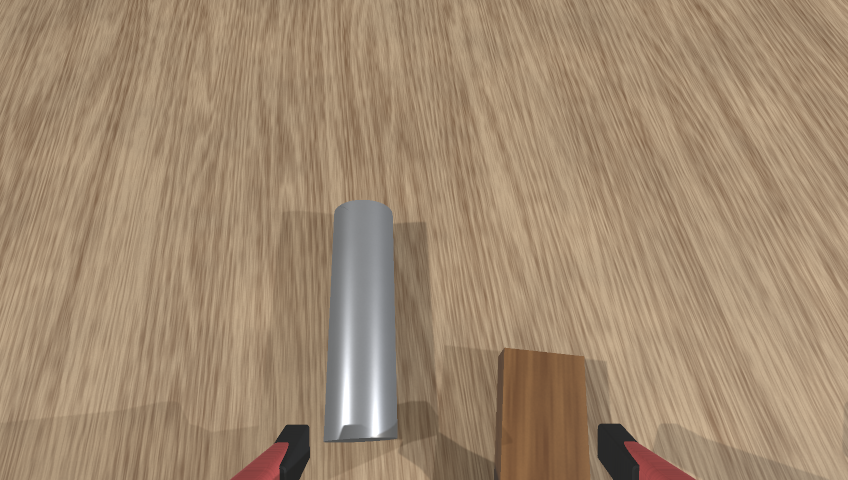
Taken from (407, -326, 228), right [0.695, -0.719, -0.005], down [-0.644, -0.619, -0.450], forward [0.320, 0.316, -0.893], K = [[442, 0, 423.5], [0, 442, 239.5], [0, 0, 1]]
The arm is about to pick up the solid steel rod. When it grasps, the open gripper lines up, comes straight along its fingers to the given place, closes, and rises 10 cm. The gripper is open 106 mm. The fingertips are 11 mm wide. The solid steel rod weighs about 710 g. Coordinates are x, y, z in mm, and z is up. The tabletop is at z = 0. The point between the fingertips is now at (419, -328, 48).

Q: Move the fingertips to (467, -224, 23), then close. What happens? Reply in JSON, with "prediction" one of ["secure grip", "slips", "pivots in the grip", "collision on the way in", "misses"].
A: {"prediction": "slips"}

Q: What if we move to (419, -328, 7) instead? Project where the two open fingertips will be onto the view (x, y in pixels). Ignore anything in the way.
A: (331, 445) and (565, 444)

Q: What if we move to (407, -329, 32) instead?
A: (298, 467) and (567, 467)

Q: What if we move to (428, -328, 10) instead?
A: (345, 429) and (579, 428)

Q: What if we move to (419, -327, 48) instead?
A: (307, 439) and (594, 438)

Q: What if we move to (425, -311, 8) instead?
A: (316, 406) and (542, 405)
